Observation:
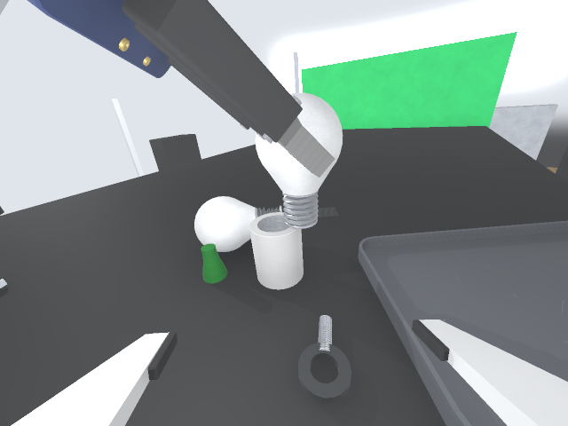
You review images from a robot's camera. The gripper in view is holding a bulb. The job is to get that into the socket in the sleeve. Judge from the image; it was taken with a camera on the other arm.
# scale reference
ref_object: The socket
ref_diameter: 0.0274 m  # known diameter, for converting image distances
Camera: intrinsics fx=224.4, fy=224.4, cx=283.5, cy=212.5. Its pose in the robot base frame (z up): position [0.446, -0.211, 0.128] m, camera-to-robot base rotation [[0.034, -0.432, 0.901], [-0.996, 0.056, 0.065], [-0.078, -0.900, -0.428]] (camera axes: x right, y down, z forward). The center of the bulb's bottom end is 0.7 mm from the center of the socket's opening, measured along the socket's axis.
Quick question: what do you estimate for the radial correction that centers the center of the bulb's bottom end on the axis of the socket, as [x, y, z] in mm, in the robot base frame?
[0.0, 20.0, 0.0]

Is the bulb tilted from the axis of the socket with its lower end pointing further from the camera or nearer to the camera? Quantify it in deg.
Further, 1.2 degrees

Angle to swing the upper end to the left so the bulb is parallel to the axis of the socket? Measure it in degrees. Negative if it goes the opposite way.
0.9

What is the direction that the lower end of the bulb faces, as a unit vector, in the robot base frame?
[0.02, 0.02, -1.00]

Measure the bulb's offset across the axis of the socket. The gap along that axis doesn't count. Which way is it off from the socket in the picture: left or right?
Right

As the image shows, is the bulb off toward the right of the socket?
Yes

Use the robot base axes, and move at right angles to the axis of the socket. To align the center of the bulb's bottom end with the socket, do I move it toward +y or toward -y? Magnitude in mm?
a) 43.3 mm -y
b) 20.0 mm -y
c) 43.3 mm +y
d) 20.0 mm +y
d

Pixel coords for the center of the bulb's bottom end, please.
[301, 220]

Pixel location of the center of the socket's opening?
[275, 223]

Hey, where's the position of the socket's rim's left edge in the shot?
[257, 224]

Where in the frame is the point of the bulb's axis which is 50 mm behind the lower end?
[298, 154]

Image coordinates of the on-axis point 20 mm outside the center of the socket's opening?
[272, 199]

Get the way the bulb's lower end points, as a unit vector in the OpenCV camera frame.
[0.06, 0.89, 0.45]

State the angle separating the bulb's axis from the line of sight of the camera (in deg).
61.3 degrees

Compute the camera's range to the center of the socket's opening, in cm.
17.3 cm

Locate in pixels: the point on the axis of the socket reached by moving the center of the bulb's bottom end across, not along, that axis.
[274, 222]

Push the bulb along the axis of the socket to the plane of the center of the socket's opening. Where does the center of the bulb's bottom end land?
[301, 221]
